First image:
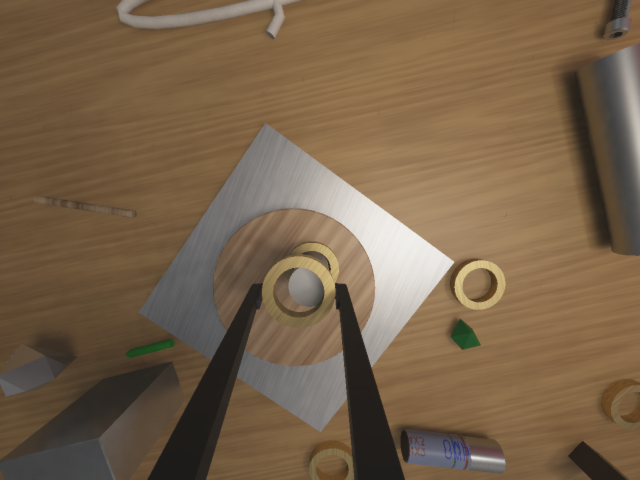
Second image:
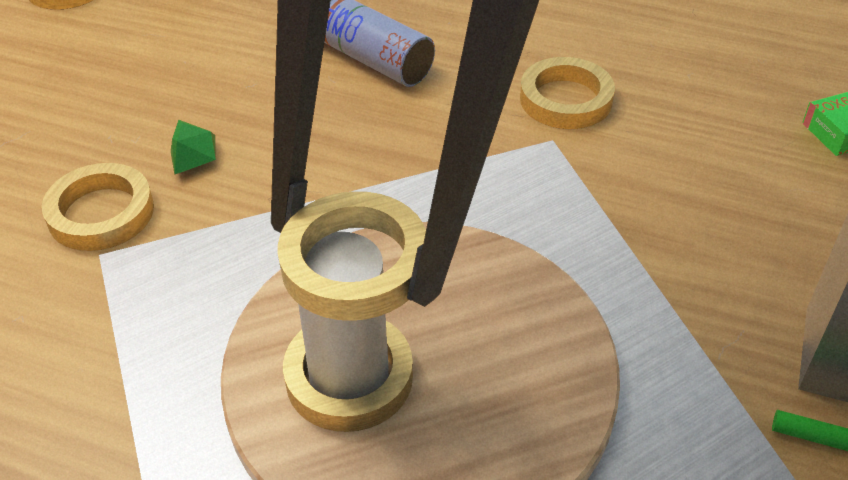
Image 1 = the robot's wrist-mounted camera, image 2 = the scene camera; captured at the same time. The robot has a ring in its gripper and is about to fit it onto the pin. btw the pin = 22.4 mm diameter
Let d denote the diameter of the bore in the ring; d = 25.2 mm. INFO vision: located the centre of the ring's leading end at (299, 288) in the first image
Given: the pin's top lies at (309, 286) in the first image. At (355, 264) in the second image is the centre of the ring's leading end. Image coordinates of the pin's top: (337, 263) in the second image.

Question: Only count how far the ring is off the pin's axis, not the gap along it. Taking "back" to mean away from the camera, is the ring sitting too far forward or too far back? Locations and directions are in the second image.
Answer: too far forward
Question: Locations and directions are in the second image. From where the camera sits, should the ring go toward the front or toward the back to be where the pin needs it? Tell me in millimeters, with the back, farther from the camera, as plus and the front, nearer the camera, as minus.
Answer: +3 mm
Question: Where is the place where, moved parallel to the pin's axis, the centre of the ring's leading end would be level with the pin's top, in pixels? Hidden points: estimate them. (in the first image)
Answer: (300, 287)
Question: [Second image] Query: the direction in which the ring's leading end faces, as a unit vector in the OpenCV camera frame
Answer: [0.02, 0.69, 0.72]
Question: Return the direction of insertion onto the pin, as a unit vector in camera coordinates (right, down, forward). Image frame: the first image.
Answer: [0.00, -0.11, 0.99]
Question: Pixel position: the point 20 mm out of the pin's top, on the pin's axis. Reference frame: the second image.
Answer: (331, 205)
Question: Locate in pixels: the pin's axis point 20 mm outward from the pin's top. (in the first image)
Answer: (308, 298)
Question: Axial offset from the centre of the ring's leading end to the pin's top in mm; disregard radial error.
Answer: 2 mm
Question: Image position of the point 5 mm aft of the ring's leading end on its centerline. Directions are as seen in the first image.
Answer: (299, 291)
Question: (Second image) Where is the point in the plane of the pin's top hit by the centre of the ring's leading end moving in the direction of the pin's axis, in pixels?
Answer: (355, 270)
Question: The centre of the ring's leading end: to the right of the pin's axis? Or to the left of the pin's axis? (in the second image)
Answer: Right
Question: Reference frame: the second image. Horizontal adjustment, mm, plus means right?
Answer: -4 mm
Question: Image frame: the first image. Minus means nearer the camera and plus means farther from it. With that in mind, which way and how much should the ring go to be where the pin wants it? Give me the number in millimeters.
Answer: -1 mm
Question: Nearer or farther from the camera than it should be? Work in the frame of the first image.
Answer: farther
